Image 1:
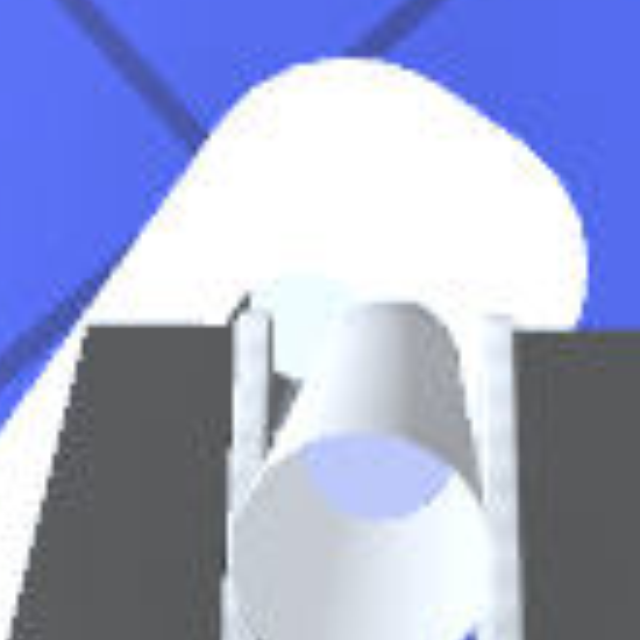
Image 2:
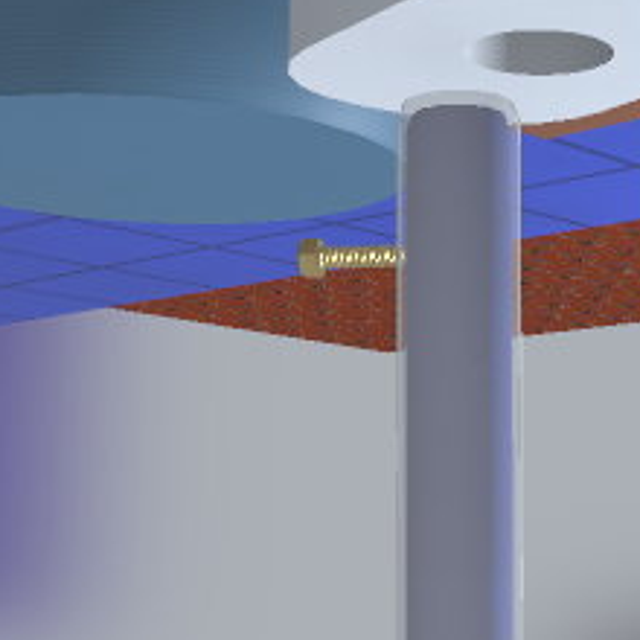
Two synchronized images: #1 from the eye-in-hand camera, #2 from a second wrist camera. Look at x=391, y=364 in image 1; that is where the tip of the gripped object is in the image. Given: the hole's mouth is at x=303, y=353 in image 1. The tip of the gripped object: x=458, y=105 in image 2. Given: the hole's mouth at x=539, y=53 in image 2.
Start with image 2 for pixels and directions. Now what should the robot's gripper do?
Shift the gripped object 5.3 mm to the right. Then guide it straight in.
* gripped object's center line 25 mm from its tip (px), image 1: x=386, y=398
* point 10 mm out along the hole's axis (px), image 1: x=299, y=365
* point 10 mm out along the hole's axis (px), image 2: x=537, y=200
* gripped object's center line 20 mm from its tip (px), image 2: x=459, y=406
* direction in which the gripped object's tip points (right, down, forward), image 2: [-0.01, -0.99, 0.13]
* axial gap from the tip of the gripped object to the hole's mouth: 3.7 mm
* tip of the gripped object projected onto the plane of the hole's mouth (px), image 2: x=459, y=50
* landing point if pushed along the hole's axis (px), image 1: x=391, y=360
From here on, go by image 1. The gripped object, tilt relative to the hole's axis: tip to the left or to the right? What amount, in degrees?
1° right
